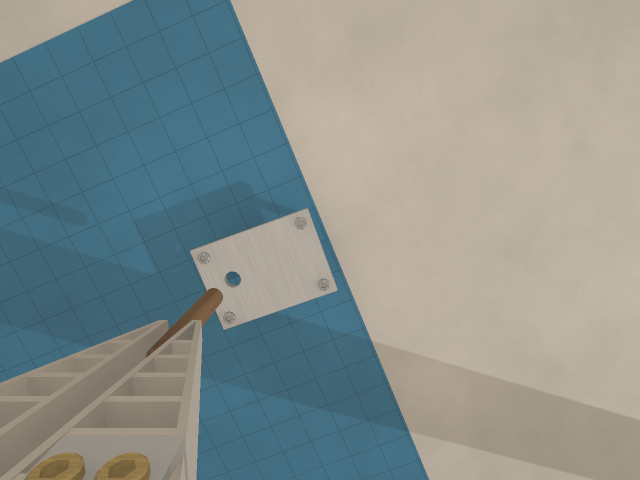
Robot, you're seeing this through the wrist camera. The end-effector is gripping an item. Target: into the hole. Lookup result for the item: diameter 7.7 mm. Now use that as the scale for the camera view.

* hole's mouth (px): (232, 279)
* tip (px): (213, 296)
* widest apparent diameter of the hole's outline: 17 px
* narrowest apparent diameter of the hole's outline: 16 px
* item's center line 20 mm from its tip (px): (198, 314)
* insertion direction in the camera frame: [0.00, -0.17, 0.99]
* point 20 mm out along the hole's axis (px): (222, 292)
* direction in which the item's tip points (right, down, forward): [0.00, -0.17, 0.99]
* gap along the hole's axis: 28 mm
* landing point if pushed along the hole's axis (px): (229, 278)

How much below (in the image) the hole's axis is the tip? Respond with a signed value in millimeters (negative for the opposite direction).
0

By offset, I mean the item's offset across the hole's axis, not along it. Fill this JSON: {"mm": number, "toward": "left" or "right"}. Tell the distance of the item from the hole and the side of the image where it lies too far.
{"mm": 1, "toward": "left"}

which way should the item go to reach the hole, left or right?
right
